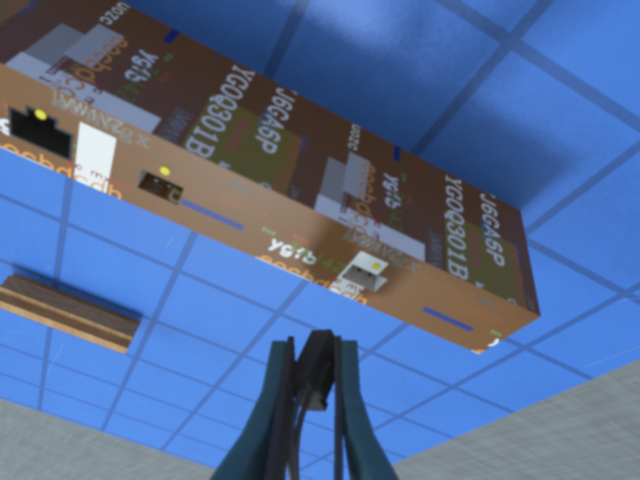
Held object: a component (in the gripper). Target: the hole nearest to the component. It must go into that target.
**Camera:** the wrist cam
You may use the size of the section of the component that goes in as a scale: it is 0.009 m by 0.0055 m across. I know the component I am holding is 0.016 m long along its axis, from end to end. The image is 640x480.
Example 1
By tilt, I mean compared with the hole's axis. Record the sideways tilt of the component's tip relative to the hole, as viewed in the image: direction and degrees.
Right, 11.4°
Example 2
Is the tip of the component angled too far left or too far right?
Too far right
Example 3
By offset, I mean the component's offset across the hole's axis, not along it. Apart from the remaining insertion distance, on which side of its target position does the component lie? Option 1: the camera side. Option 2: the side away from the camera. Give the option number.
2
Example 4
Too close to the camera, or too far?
Too far.
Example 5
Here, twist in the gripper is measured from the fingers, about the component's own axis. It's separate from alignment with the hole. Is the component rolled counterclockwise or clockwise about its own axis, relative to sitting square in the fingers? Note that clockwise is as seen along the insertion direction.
Counterclockwise
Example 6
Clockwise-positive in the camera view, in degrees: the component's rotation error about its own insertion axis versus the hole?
37.0°
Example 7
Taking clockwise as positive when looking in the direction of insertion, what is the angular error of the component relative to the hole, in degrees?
37.0°
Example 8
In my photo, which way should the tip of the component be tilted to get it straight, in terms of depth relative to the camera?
Toward the camera
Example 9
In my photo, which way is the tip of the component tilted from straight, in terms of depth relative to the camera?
Away from the camera
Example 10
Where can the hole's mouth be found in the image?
(363, 278)
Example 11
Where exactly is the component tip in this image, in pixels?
(328, 342)
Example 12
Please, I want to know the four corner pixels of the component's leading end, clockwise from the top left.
(312, 329), (331, 328), (345, 354), (326, 355)
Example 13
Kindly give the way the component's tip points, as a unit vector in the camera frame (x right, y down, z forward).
[0.34, -0.55, 0.76]
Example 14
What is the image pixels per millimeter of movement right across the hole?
4.1
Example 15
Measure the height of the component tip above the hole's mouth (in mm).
12.0
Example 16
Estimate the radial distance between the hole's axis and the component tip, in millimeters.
13.3
